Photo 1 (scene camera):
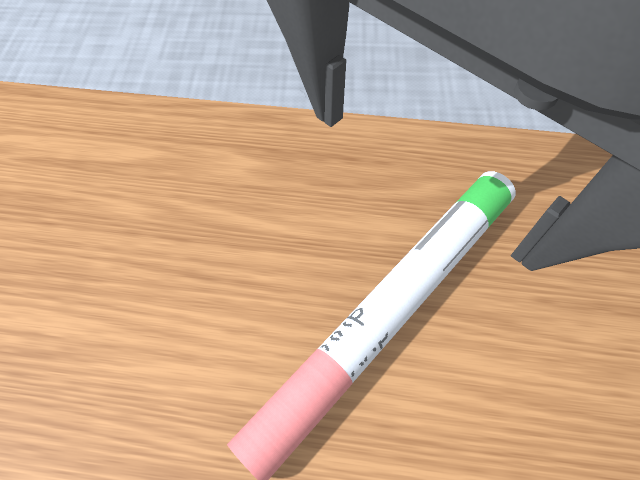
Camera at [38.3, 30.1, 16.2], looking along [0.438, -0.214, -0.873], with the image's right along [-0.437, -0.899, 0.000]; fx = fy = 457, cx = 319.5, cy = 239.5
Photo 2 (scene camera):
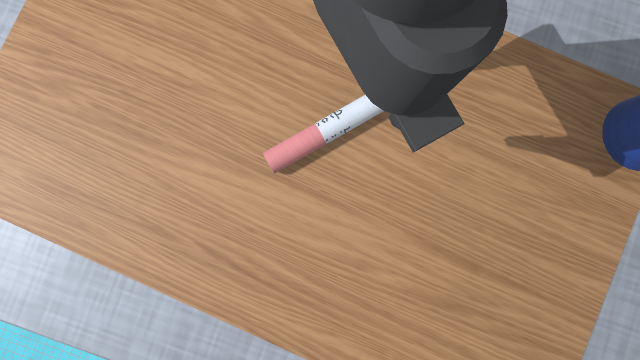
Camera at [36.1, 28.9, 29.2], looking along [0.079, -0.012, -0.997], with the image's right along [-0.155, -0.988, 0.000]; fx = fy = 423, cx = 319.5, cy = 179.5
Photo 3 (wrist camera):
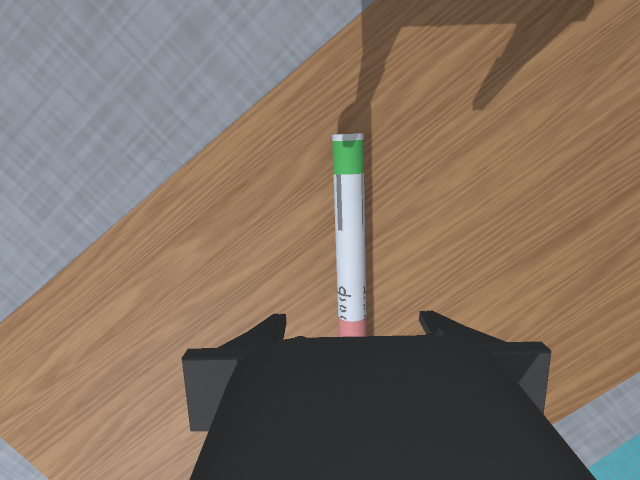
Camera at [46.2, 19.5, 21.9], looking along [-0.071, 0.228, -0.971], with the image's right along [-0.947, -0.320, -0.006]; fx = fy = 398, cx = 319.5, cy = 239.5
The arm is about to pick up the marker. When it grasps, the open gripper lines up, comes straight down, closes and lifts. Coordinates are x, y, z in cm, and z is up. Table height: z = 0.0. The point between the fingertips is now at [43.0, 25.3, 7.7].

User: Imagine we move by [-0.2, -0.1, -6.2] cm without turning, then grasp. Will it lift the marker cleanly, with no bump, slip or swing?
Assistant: No.
